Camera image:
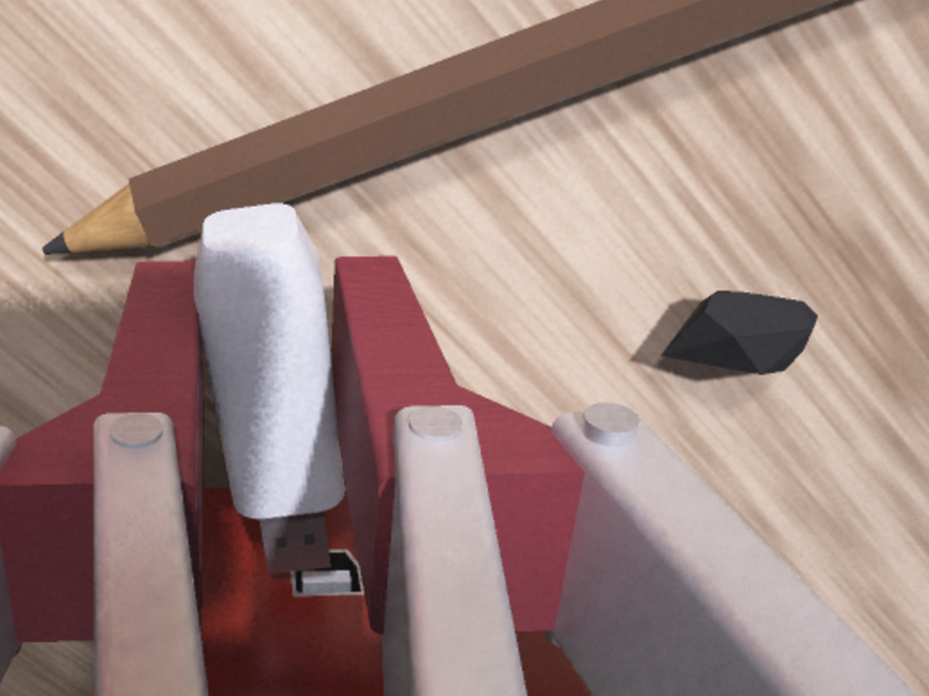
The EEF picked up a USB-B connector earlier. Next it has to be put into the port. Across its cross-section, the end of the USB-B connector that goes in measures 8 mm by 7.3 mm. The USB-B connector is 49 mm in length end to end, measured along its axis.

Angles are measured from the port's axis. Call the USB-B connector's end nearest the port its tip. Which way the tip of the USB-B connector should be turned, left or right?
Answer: It should be turned to the left.
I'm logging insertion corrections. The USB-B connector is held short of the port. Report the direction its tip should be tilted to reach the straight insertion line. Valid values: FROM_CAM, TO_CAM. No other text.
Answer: TO_CAM
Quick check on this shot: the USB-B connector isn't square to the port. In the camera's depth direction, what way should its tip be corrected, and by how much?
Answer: Toward the camera, 5°
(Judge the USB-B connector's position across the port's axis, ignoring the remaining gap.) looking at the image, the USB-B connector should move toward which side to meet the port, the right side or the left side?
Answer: the right side
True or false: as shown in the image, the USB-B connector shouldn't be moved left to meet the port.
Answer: True
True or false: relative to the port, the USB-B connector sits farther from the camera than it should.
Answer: False
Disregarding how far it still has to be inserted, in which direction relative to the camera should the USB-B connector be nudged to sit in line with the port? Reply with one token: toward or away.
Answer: away
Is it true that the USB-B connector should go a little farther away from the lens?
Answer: Yes
